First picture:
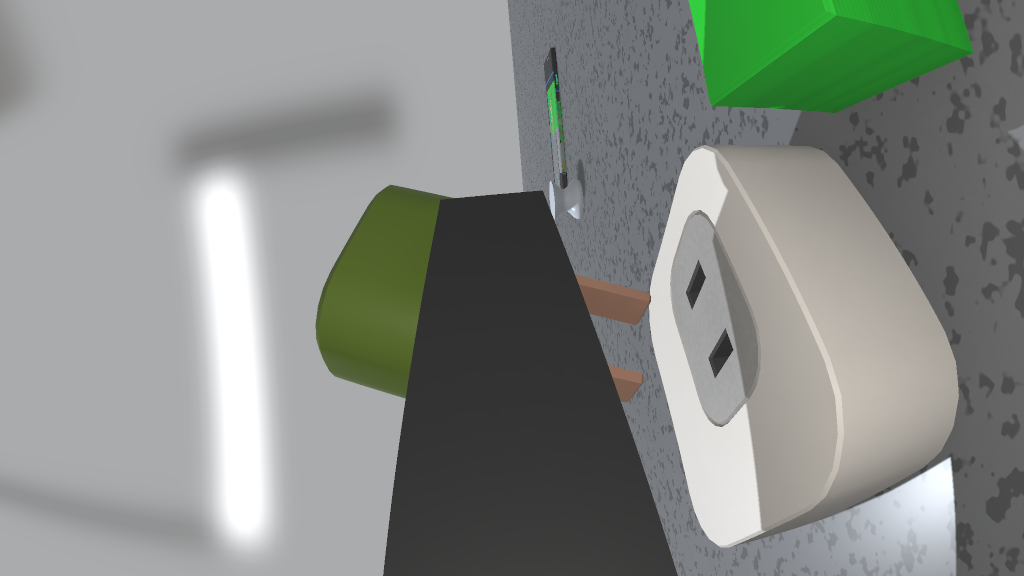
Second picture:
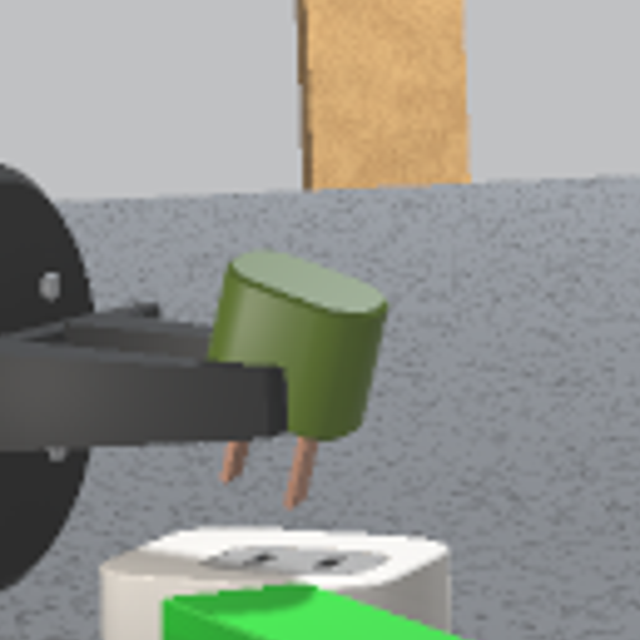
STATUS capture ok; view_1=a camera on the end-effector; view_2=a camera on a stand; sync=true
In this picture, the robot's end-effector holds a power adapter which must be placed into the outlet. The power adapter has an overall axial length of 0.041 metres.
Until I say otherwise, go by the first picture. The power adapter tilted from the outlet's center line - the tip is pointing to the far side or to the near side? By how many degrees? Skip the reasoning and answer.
3° to the near side

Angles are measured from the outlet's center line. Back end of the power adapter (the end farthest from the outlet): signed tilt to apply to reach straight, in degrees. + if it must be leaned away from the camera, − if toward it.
-3°

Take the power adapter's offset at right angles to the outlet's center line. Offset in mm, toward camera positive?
4.2 mm

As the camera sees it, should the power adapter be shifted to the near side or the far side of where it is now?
the far side

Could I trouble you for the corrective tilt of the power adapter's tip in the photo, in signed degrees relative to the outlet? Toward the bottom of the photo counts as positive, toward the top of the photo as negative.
-20°

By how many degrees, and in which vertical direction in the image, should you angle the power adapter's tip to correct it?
20° up

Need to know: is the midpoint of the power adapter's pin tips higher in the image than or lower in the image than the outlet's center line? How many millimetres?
3.1 mm lower
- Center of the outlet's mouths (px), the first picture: [707, 318]
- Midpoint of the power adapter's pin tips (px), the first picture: [641, 347]
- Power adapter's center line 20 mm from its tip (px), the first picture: [499, 312]
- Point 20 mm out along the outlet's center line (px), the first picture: [579, 332]
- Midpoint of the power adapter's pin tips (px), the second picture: [262, 491]
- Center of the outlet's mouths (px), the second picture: [295, 560]
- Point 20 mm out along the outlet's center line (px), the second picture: [290, 447]
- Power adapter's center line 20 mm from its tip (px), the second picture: [285, 388]
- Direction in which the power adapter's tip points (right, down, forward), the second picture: [-0.17, 0.95, 0.25]
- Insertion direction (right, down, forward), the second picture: [0.04, 1.00, -0.02]
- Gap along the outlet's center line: 12.3 mm
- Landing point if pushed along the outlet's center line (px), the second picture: [265, 561]
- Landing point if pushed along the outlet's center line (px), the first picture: [721, 337]

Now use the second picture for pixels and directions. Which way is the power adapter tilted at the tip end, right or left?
Left
